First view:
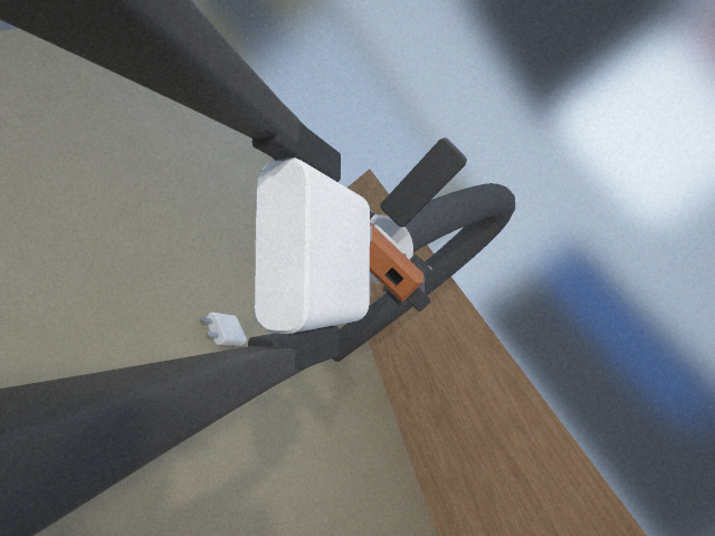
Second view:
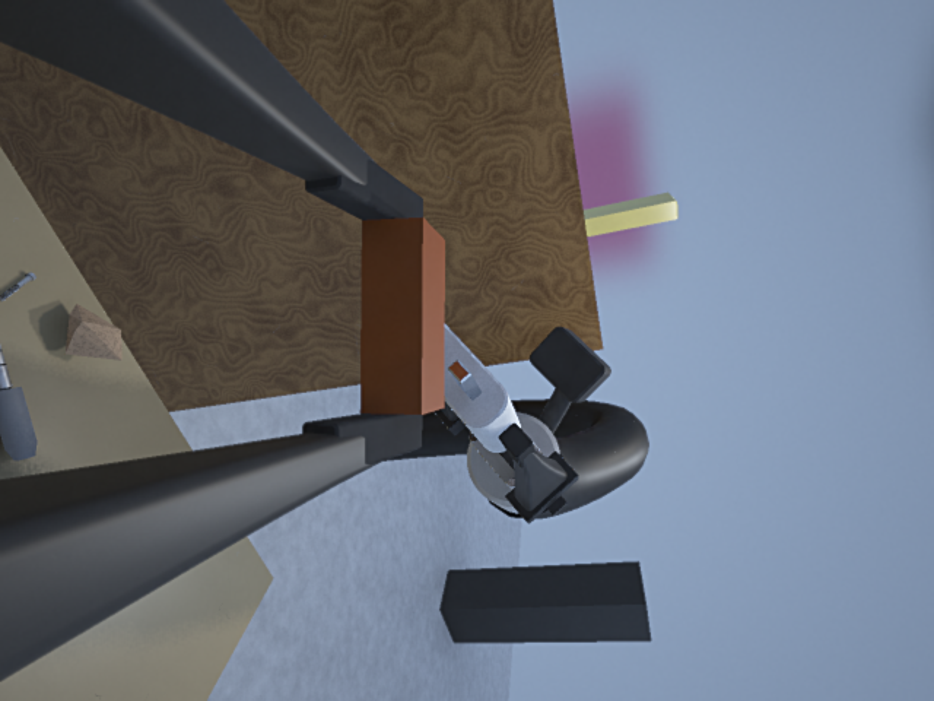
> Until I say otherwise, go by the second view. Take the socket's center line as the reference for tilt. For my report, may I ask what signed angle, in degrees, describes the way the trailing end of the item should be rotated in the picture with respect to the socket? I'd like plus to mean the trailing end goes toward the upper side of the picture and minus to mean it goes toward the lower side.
+19°
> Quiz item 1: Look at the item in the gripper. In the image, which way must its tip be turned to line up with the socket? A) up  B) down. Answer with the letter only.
B
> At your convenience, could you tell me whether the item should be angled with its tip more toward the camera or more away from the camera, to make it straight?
Toward
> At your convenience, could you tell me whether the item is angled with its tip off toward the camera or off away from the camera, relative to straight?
Away
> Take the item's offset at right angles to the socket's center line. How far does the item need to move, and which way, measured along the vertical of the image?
3 mm toward the top
